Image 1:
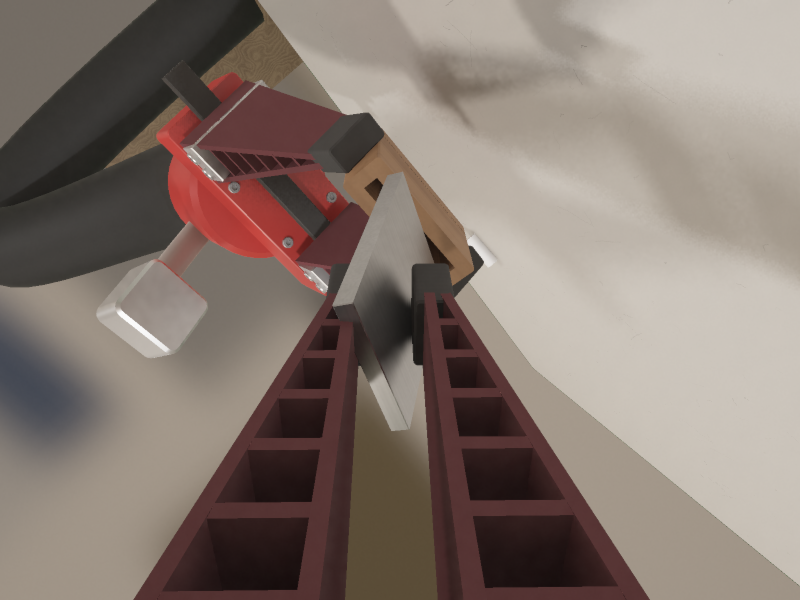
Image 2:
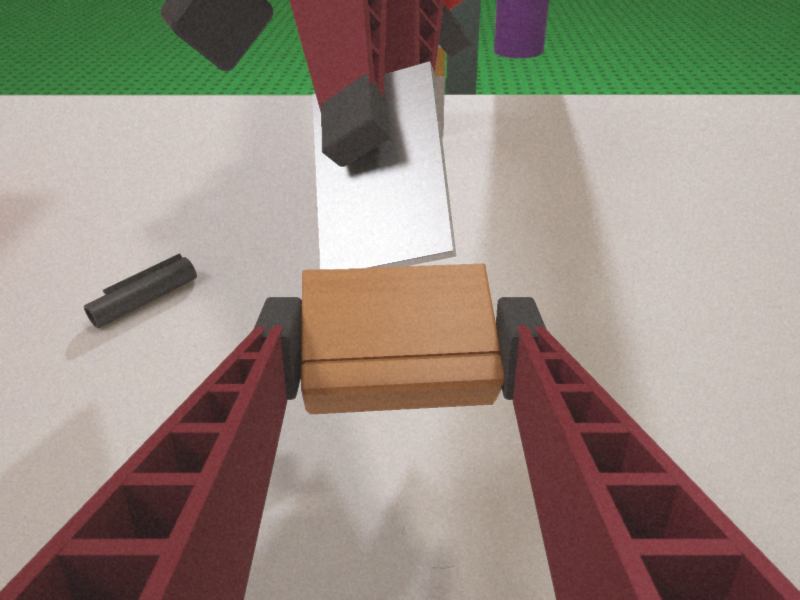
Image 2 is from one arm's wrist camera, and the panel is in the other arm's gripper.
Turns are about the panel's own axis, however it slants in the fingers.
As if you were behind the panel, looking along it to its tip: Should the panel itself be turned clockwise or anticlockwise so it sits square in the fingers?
Clockwise
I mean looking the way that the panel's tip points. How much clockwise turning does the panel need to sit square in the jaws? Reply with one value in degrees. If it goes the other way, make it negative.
+18.6
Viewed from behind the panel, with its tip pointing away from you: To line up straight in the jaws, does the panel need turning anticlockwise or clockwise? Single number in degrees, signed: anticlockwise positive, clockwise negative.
-18.6
